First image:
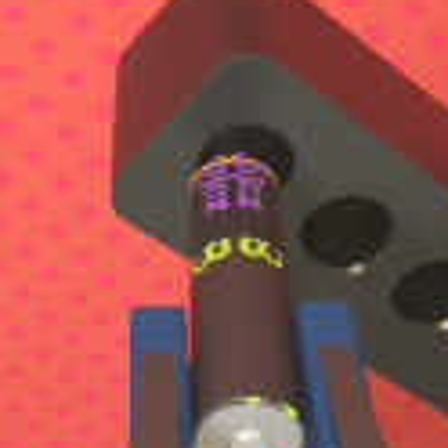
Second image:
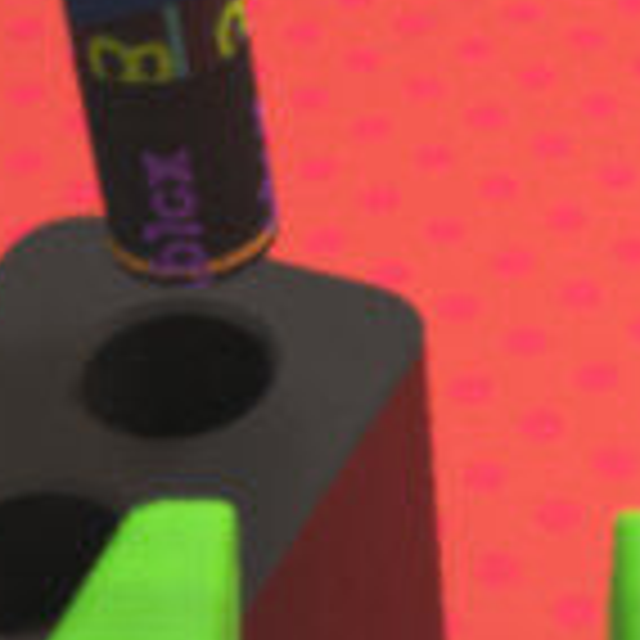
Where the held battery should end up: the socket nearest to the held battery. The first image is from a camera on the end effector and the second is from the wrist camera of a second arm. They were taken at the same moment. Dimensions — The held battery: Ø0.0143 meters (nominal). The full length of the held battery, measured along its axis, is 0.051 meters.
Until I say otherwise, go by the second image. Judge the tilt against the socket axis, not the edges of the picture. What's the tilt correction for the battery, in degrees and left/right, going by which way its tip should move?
2° left
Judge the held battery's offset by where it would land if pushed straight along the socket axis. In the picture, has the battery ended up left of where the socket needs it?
No
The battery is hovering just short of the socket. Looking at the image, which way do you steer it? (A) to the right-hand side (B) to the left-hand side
B
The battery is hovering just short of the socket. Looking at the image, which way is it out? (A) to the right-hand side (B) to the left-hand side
A
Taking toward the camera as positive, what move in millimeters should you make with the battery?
3.6 mm
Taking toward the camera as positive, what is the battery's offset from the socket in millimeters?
-3.6 mm
